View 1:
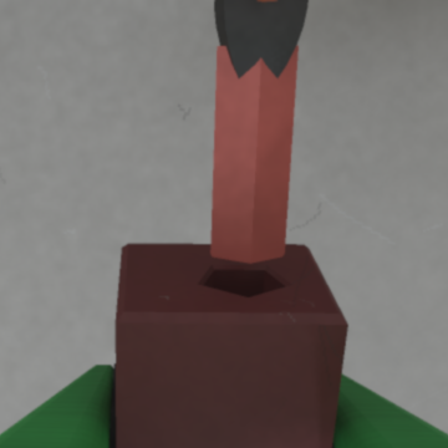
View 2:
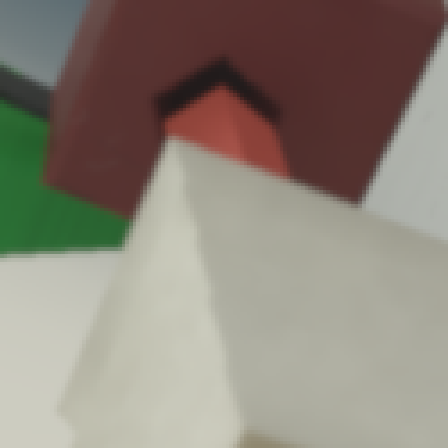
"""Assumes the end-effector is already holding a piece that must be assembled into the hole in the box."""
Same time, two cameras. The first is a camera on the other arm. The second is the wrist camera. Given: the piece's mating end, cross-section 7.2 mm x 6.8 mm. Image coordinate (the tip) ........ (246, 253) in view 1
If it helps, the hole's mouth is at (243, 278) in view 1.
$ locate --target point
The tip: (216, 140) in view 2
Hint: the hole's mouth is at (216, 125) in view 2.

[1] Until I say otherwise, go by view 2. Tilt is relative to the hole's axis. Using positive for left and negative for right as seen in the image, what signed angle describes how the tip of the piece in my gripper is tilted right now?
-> 5°
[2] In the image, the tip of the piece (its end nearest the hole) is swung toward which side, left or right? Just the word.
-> left
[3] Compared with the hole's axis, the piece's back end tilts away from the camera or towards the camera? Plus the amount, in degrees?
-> away, 2°
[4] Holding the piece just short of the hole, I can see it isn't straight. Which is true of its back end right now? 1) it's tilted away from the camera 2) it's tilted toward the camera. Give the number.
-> 1
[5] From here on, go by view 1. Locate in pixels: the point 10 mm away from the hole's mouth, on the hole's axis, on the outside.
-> (250, 178)
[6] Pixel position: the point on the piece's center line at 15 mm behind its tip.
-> (253, 92)
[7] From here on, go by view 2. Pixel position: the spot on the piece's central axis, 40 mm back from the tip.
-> (293, 420)
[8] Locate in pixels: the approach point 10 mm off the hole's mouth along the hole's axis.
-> (219, 178)
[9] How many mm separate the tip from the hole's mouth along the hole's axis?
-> 2.6 mm
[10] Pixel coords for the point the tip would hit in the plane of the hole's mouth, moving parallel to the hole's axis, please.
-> (216, 127)
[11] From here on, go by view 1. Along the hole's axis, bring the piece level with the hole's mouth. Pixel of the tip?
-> (244, 278)
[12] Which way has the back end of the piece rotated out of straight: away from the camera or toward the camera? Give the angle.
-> Away from the camera, 5°
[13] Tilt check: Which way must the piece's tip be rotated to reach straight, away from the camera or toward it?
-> The tip must be rotated 5° away from the camera.
